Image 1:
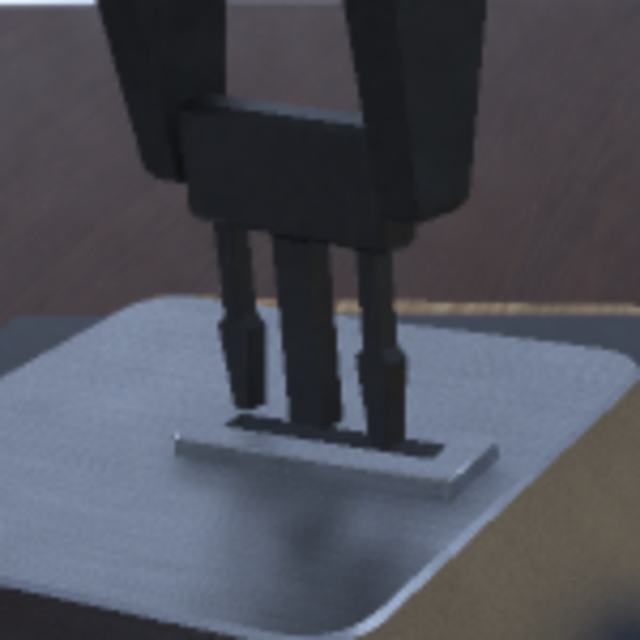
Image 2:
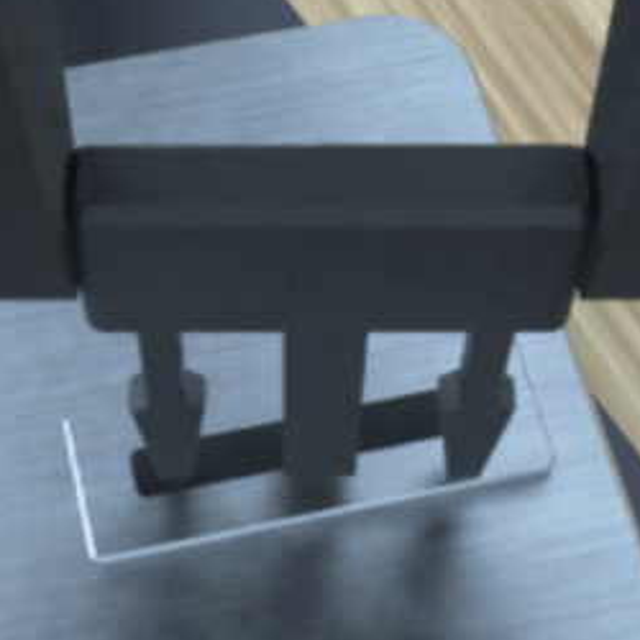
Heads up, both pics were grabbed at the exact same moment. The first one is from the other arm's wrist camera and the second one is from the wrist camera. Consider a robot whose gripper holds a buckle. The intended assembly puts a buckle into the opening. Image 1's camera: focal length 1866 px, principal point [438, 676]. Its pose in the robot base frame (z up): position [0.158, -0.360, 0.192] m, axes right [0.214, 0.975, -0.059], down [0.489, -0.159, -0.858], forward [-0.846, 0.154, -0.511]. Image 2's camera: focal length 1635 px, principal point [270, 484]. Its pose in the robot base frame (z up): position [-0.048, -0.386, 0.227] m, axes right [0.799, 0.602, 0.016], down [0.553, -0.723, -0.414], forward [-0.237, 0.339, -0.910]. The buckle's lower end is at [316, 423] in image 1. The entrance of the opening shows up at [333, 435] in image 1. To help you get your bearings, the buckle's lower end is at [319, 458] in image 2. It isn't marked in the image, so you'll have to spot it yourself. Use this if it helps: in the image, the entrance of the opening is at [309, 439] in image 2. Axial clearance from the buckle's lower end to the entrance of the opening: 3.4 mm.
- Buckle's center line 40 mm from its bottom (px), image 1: [290, 129]
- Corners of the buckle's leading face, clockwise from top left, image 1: [232, 407], [252, 398], [406, 440], [386, 449]
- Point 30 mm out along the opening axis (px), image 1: [313, 226]
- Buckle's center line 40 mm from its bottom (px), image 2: [330, 197]
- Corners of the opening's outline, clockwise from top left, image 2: [127, 451], [474, 380], [489, 427], [137, 499]
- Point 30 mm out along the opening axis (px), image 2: [323, 270]
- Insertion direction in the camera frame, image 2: [-0.02, 0.41, 0.91]
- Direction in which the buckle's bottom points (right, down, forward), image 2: [0.01, 0.44, 0.90]
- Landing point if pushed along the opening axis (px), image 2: [317, 474]
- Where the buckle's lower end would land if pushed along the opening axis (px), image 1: [319, 445]
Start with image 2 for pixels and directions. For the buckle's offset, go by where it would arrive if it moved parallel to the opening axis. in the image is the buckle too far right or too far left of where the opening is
too far right
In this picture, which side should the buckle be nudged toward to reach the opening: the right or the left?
It should be nudged toward the left.
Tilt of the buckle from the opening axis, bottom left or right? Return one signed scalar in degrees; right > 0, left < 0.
1.5
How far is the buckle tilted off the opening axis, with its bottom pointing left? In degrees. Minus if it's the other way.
-1.5
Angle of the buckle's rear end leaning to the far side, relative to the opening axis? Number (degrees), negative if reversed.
1.8
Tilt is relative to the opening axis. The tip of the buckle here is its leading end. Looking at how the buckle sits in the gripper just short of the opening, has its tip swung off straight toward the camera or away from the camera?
Its tip has swung 1.8° toward the camera.
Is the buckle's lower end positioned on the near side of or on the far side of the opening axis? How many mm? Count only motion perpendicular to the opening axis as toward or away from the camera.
Near side, 4 mm
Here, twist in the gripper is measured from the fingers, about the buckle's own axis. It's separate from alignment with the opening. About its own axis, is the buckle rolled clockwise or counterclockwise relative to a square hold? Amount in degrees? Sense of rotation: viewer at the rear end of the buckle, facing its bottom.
0.0°
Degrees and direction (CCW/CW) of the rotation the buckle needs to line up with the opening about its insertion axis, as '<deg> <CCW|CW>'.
13.4 CCW
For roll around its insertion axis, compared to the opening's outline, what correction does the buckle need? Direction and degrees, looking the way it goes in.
Counterclockwise 13.4°
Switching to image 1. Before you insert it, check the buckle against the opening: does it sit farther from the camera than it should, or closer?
Closer
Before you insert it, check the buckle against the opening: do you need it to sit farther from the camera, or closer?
Farther
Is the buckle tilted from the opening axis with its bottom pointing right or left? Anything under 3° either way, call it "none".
none
